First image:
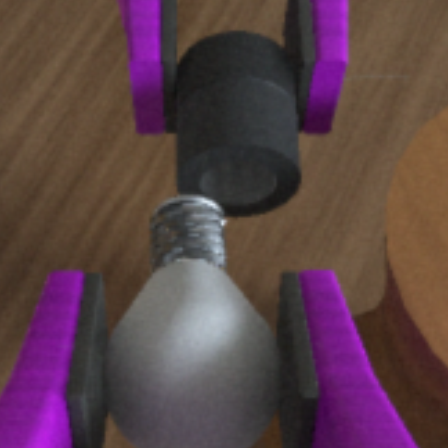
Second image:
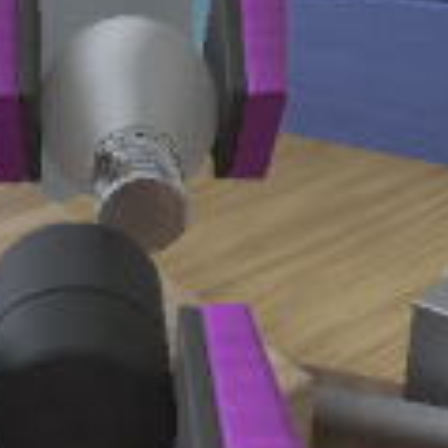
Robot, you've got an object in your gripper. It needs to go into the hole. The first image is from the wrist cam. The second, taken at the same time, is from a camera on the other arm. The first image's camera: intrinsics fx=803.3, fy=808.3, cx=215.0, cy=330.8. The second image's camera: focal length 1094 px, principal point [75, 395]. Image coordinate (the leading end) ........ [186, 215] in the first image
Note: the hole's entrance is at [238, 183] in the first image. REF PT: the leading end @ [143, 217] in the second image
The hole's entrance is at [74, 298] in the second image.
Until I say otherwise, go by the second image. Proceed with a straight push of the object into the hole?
Not yet. Move the object 9.0 mm to the left and 4.8 mm further from the camera. Then slide it straight in.

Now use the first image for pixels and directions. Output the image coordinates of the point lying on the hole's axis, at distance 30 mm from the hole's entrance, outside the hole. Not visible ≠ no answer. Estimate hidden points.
[244, 348]

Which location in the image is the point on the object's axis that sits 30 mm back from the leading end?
[193, 394]

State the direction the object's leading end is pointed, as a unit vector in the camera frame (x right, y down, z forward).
[-0.05, -0.90, 0.44]

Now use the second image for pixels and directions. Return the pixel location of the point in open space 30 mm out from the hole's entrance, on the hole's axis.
[72, 176]

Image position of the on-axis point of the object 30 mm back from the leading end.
[126, 103]

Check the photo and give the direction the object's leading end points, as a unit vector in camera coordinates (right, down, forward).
[0.04, 0.66, -0.75]

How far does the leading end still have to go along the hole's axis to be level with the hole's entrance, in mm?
9.7 mm

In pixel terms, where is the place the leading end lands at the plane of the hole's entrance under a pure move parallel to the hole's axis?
[148, 260]

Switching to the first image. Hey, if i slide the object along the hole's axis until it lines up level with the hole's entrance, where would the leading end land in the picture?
[186, 164]

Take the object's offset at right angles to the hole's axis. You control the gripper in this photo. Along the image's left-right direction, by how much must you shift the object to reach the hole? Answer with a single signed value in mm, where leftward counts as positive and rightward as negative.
-8.5 mm
